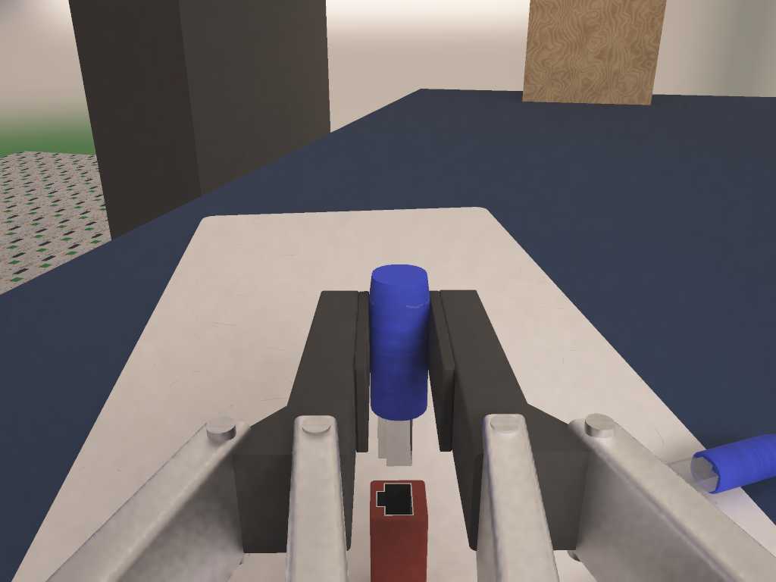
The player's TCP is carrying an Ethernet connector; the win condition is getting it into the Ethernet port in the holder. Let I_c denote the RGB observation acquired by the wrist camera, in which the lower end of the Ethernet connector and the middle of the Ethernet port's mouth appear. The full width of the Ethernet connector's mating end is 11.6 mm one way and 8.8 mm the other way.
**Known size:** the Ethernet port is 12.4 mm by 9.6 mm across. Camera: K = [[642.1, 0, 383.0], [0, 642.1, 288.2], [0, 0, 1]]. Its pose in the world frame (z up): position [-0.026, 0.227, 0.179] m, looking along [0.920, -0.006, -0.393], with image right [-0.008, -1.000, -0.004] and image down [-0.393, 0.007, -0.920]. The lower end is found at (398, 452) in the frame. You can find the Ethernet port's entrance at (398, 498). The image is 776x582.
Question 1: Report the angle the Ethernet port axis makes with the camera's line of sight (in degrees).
49

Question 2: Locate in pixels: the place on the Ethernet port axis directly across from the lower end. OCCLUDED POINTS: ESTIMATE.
(398, 452)

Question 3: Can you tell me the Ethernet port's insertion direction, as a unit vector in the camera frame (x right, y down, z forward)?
[0.00, 0.92, 0.39]

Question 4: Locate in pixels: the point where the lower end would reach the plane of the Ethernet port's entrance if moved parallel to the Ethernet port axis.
(398, 499)

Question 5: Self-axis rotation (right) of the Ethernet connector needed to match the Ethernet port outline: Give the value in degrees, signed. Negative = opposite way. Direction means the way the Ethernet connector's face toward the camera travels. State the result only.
0

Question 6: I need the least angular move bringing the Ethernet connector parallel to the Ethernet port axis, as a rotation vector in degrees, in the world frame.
[0, 0, 0]

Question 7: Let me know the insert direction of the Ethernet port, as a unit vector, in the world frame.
[0.00, 0.00, -1.00]

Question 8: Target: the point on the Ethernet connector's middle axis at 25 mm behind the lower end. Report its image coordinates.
(398, 372)

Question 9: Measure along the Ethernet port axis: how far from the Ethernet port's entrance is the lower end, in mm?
16 mm

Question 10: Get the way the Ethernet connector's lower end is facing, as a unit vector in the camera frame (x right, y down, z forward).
[0.00, 0.92, 0.39]

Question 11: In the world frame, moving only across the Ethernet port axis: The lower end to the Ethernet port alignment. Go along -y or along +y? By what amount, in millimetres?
0 mm

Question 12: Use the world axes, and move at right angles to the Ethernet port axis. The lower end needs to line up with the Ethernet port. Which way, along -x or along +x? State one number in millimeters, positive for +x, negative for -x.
0

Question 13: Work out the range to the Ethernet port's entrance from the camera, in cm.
18.9 cm
